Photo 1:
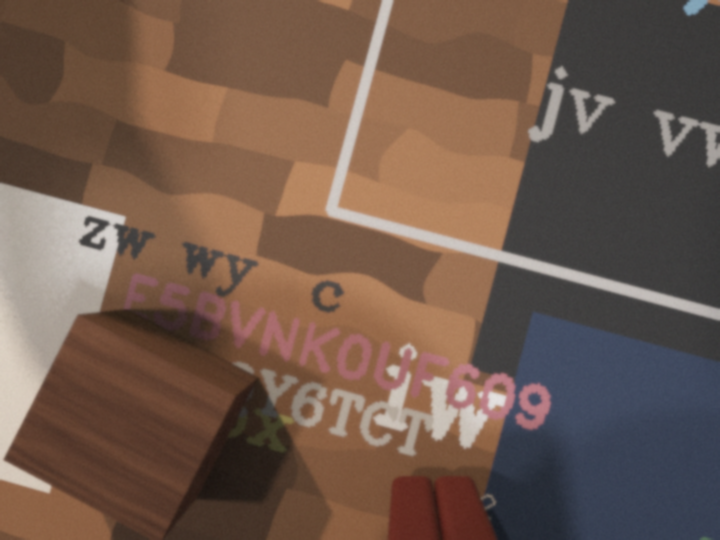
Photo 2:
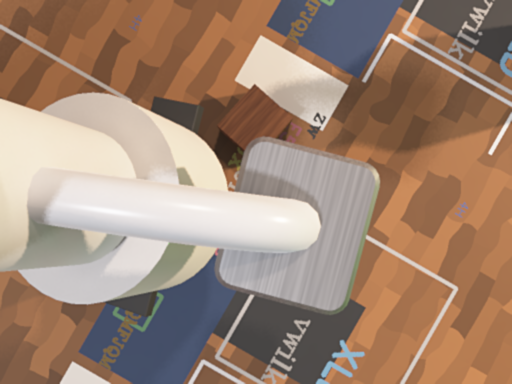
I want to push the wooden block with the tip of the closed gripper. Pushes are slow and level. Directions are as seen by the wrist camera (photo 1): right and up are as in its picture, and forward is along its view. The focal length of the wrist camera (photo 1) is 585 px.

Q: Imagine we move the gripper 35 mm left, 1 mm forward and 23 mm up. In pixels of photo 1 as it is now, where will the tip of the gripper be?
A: (239, 373)

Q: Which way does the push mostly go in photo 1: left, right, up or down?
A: left

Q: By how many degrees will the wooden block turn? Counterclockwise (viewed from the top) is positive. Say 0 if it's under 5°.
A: 24
